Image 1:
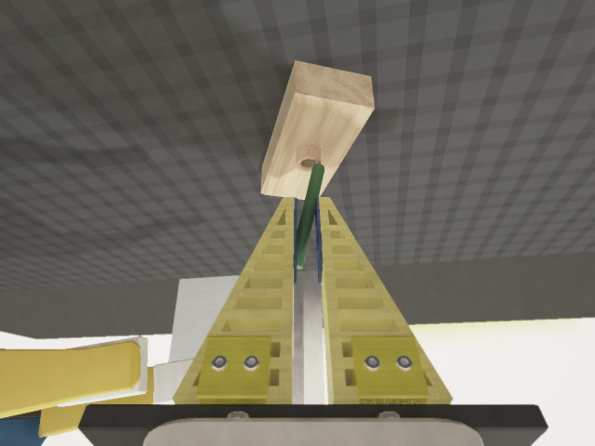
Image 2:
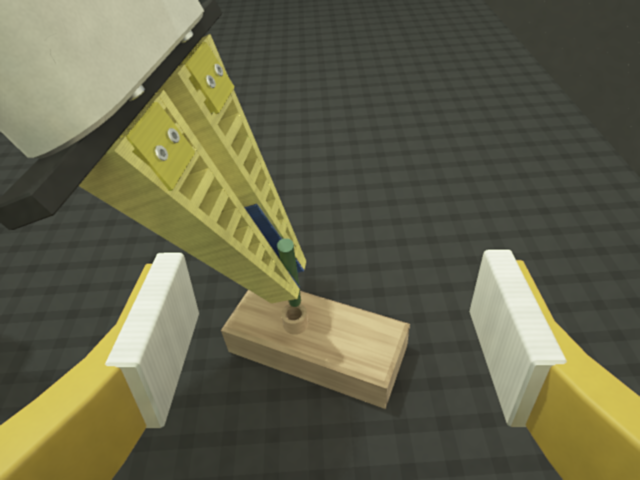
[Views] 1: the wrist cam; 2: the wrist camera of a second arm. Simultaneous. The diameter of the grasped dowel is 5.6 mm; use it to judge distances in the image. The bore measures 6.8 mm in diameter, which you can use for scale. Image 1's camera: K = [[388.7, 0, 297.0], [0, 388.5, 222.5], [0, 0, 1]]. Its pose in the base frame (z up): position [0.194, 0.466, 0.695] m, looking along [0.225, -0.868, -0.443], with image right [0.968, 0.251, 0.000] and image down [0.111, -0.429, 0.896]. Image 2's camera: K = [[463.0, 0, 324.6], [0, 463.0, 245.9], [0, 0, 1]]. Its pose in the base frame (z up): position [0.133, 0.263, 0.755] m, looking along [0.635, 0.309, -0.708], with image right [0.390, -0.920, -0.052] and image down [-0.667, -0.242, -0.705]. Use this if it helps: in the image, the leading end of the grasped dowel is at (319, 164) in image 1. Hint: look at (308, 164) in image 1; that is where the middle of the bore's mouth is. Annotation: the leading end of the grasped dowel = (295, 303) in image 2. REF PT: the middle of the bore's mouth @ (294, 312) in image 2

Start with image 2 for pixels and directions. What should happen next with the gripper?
Swing the grasped dowel's rear end 13° away from the viewer, pivoting on its leading end. Shift the grasped dowel 1.1 mm to the left and 4.8 mm toward the viewer. Then slide it straight in.
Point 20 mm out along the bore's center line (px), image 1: (309, 204)
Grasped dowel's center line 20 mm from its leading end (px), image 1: (310, 204)
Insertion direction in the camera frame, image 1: [0.00, -0.90, 0.44]
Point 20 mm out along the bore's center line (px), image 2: (288, 282)
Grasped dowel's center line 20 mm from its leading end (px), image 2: (291, 282)
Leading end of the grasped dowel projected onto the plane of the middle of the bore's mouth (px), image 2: (295, 303)
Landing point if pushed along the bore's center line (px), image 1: (319, 163)
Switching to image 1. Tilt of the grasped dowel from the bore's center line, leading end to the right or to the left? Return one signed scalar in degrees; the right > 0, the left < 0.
13
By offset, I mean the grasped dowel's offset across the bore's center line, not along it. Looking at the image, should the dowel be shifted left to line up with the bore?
Yes
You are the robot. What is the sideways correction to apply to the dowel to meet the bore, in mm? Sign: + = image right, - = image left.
-4.9 mm
